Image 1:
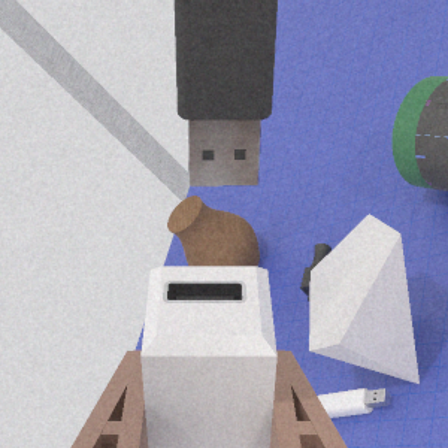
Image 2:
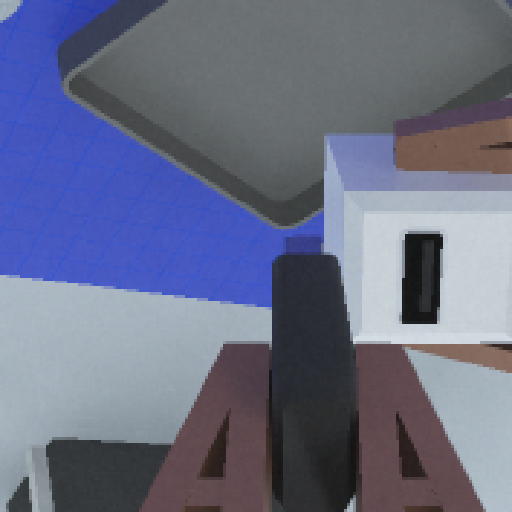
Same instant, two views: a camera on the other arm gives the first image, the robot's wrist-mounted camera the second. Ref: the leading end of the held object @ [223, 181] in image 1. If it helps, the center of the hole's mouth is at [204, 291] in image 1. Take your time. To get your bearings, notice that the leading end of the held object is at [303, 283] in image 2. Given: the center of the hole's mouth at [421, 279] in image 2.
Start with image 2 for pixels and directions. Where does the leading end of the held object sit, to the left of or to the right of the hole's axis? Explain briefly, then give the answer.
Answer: Tip at [303, 283], hole at [421, 279]
Gap along the axis ≈ 12.0 mm
Pushed straight in, it lands at [298, 255]
Its miss has a component of 109.7 px to the left
Scale that way ≈ 7.7 px/mm
Offset = 109.7 / 7.7 = 14.2 mm
So: Left

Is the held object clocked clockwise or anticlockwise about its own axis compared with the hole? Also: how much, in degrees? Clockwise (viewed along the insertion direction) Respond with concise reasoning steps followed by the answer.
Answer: Across its tip, its midline runs from [285, 284] to [322, 283]
Matched to the hole, that would run from [285, 283] to [322, 284]
So it's rolled about 1° anticlockwise
So: 1 degree anticlockwise

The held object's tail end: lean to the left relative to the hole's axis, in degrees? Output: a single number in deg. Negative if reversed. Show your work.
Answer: Tip at [303, 283]
50 mm back along its center line: [315, 455]
If it were straight, that would be at [334, 455]
The difference has a component of 18.2 px to the left
At about 11.41 px/mm, that's 18.2 / 11.41 = 1.6 mm
Its tail end leans asin(1.6 / 50) = 2° that way, so its tip points to the right
So: +2

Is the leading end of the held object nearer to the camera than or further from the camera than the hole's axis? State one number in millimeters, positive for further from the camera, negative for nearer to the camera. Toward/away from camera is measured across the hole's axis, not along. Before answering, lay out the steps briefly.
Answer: Image 2: tip at [303, 283], hole at [421, 279]
Image 1: tip at [223, 181], hole at [204, 291]
Let g be the gap along the axis, d the offset away from image 2's camera, and s the offset to the right in image 2
s ≈ -14.2 mm
In image 2 it looks -5.4 mm out along the axis: 0.32 g + 0.94 d + 0.11 s = -5.4
In image 1 it looks 19.1 mm out along the axis: 0.82 g - 0.18 d - 0.55 s = 19.1
Solving: g = 12.0 mm, d = -8.2 mm
So: -8.2
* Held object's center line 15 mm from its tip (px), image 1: [224, 93]
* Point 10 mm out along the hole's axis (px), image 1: [204, 240]
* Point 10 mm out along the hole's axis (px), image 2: [432, 303]
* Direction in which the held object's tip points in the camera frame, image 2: [-0.04, -0.36, 0.93]
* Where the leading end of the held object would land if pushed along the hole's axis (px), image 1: [222, 241]

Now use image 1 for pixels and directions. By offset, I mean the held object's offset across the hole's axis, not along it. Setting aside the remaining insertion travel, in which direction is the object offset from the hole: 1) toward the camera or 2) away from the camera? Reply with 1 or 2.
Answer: 2

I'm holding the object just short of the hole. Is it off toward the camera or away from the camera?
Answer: It's off away from the camera.
